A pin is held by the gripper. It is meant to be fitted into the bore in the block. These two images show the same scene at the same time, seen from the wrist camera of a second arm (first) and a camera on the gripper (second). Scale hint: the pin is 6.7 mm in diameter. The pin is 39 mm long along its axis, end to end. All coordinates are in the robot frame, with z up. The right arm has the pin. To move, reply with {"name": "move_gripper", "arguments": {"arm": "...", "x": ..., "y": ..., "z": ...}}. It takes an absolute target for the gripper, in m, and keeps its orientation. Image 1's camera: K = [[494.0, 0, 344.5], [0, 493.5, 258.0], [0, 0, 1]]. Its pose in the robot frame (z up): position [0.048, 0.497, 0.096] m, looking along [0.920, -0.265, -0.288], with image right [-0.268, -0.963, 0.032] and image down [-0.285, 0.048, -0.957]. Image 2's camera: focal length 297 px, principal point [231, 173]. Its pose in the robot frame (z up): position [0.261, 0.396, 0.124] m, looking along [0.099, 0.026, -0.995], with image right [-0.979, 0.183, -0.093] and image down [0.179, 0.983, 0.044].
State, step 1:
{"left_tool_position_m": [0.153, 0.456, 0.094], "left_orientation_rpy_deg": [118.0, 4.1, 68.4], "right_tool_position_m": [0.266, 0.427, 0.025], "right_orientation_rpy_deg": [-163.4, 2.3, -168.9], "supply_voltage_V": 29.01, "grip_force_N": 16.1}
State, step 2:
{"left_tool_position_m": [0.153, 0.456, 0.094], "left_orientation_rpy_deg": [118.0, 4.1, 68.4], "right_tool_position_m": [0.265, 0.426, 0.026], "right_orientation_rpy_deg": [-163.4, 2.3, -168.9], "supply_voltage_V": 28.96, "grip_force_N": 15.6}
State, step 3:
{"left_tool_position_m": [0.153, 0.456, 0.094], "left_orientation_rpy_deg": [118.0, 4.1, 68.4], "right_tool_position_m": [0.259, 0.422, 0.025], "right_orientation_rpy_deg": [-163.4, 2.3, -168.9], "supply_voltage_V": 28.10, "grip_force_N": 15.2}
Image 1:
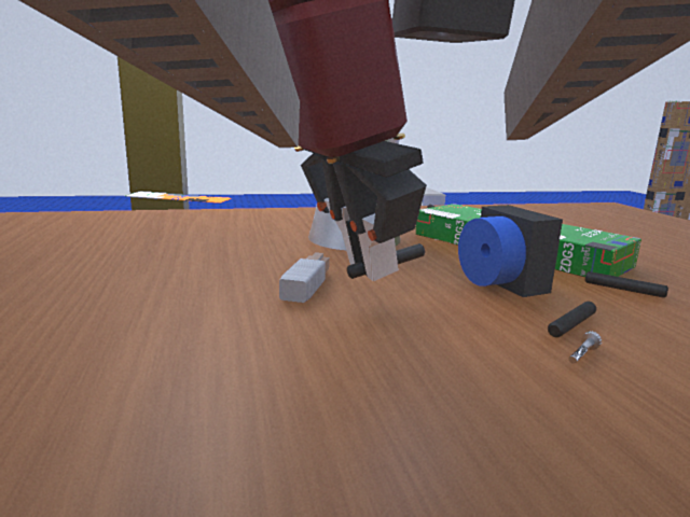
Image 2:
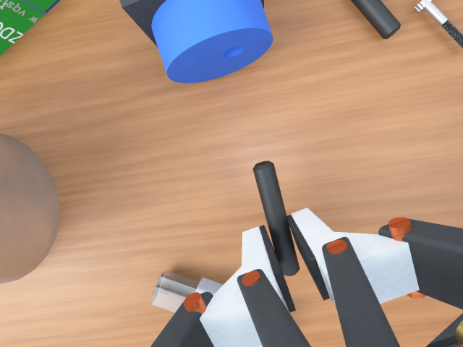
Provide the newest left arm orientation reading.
[118.0, 4.1, 68.4]
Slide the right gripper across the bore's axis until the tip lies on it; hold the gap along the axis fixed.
{"name": "move_gripper", "arguments": {"arm": "right", "x": 0.256, "y": 0.422, "z": 0.022}}
